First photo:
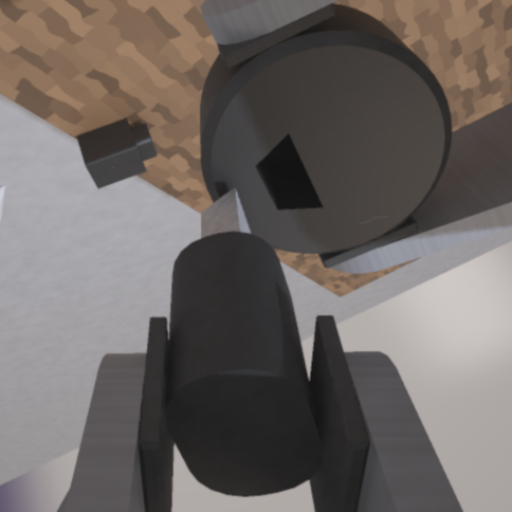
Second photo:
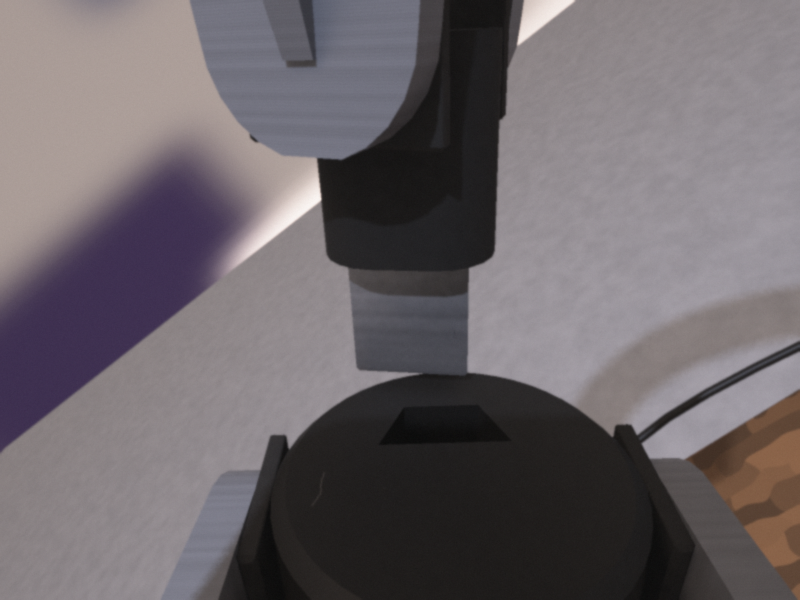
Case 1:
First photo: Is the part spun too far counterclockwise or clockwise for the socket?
Clockwise
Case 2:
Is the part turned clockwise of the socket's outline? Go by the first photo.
Yes.
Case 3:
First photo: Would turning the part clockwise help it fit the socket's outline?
No.
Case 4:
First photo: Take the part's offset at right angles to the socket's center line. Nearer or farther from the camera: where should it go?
nearer
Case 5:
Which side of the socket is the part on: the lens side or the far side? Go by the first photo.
the far side
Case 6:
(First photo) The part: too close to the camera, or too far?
Too far
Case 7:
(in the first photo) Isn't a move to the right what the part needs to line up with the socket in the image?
Yes
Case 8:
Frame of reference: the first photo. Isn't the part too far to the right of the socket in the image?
No
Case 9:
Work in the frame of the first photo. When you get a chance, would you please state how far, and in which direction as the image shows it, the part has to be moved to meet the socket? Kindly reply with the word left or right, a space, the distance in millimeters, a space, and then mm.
right 10 mm
